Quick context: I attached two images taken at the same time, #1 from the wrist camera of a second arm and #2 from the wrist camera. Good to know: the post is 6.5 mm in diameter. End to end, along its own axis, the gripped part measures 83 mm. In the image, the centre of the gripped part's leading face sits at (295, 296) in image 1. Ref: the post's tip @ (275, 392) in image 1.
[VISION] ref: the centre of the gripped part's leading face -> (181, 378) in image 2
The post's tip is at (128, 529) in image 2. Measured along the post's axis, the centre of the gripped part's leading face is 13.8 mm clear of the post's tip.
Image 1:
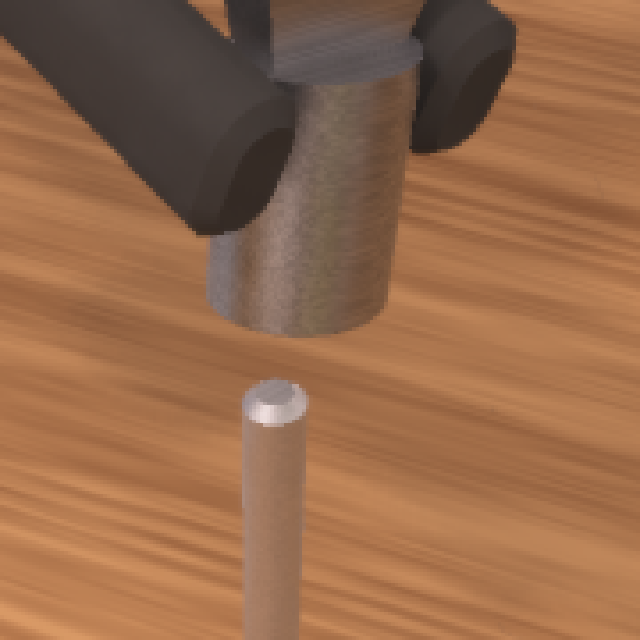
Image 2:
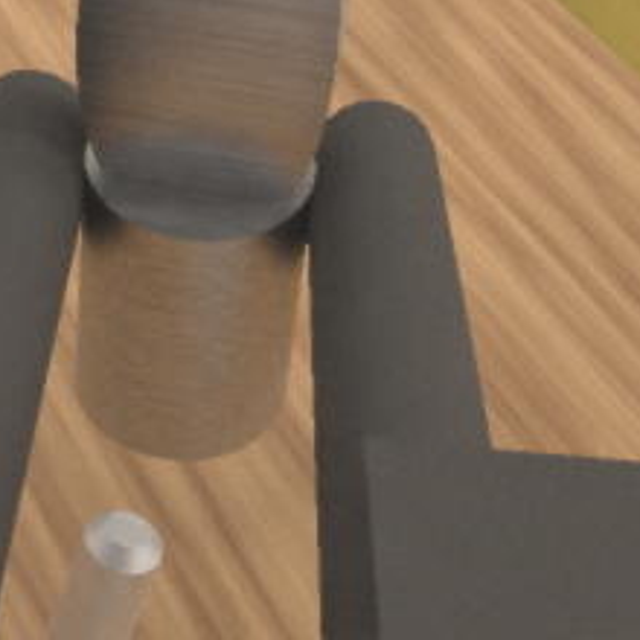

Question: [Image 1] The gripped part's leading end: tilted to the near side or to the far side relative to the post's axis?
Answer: near side
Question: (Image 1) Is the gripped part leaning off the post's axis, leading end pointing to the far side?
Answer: no
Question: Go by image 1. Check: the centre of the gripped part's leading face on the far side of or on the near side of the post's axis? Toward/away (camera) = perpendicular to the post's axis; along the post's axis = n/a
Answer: near side
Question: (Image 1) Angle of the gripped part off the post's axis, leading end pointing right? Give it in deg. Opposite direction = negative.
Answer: -4
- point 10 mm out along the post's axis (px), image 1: (276, 315)
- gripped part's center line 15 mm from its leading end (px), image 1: (312, 137)
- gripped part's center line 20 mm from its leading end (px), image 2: (198, 187)
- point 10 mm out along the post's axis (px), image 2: (164, 437)
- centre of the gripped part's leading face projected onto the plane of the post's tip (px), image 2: (131, 507)
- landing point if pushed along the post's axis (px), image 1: (292, 405)
